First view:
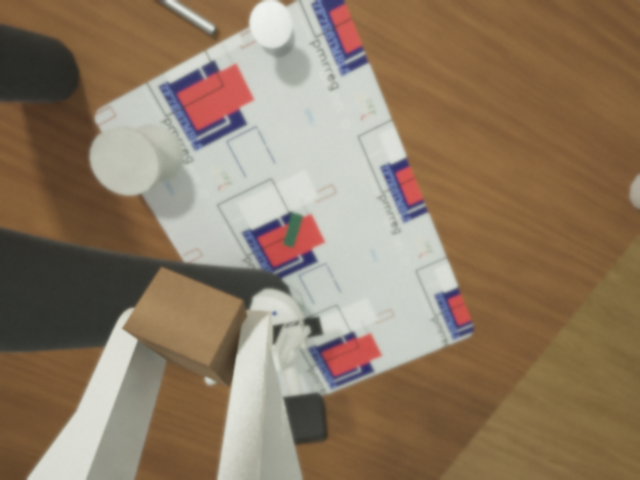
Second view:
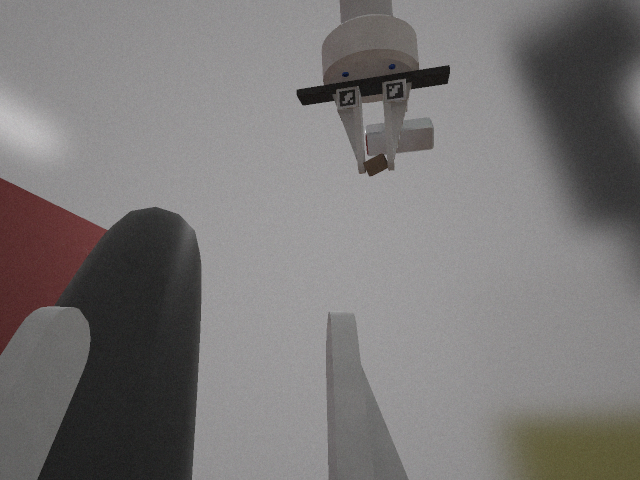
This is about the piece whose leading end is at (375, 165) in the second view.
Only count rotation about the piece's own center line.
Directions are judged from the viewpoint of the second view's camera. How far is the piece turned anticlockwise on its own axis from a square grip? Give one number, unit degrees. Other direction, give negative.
+21.1

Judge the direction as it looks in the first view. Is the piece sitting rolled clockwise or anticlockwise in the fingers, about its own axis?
Clockwise

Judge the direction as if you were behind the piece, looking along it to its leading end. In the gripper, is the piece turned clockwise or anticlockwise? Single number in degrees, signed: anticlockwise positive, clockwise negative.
-21.1

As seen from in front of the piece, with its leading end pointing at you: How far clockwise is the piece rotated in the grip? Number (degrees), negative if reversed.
-21.1
